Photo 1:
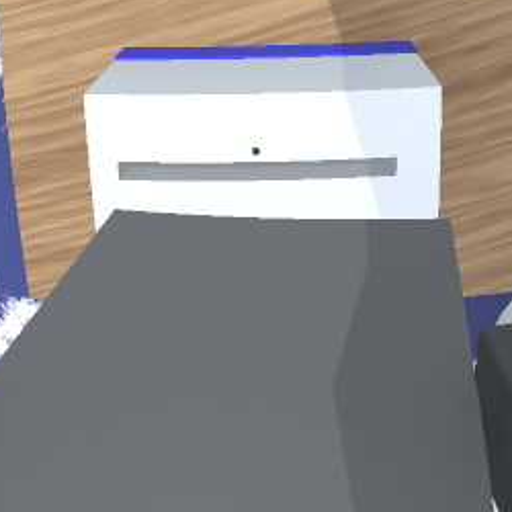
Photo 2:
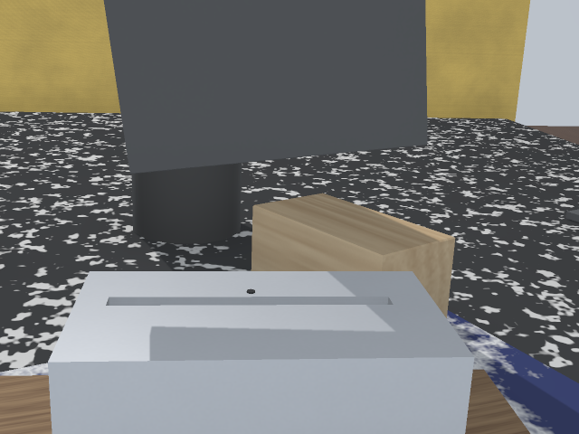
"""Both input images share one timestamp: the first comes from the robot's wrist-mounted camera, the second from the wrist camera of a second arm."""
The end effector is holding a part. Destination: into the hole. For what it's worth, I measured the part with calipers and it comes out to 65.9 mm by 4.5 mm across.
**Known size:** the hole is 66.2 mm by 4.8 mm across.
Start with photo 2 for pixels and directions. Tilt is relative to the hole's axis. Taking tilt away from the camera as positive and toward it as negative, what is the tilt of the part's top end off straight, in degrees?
-2°
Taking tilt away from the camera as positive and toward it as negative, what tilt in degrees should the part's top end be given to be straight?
+2°
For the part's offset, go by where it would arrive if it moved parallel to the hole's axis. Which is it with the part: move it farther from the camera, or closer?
Move it closer to the camera, 2 mm.
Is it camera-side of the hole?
No.
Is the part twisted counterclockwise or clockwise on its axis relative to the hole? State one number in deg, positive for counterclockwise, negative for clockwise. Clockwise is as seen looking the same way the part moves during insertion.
0
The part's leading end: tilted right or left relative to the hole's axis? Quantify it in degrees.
Right, 7°
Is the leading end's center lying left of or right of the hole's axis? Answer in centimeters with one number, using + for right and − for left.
0.5
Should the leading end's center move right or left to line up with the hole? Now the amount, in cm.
Left, 0.5 cm
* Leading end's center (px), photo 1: (278,227)
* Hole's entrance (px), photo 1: (256,171)
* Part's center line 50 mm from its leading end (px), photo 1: (231,385)
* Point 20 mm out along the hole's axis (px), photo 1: (253,205)
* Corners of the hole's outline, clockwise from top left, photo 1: (117,161), (396,156), (396,175), (119,180)
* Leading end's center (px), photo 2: (280,156)
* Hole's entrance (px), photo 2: (251,300)
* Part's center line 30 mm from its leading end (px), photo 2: (268,18)
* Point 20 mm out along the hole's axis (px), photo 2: (254,218)
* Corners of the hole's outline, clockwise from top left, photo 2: (108,297), (388,296), (393,304), (105,305)
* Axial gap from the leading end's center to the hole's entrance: 3.4 cm
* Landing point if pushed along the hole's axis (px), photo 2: (275,298)
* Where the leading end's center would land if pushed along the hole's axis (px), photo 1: (279,166)
